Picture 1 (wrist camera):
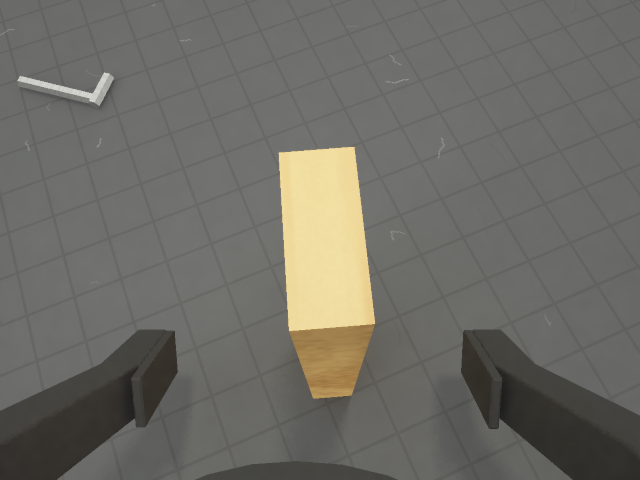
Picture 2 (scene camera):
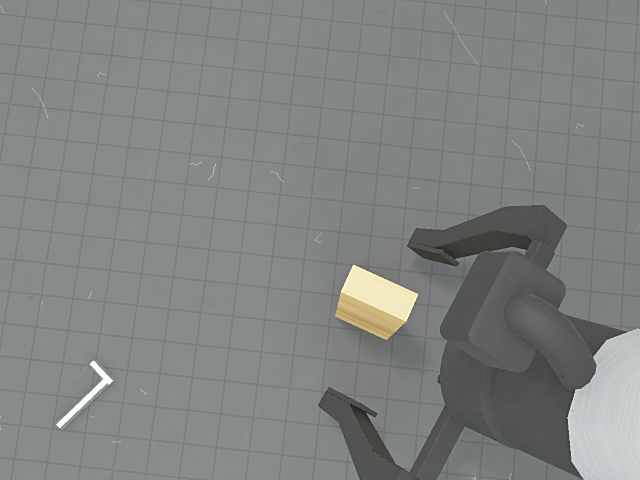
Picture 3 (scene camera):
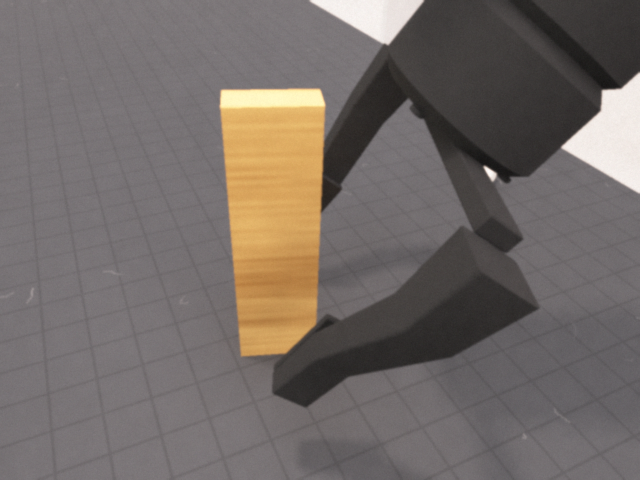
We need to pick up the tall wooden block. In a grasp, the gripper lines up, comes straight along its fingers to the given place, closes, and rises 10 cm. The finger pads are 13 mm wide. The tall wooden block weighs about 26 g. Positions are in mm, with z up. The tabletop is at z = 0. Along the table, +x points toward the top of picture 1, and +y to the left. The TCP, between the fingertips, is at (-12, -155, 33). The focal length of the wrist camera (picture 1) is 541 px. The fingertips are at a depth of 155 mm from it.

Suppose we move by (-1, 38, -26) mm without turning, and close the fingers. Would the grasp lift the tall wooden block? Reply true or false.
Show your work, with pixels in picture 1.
Open fingertips: (84, 368) and (330, 369)
Their height above the table: 8 mm
Way in: a finger hits the tall wooden block at (340, 385).
Answer: false

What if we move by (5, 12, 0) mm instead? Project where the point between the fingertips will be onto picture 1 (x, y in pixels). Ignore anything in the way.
(277, 334)

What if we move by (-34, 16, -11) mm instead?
(261, 478)
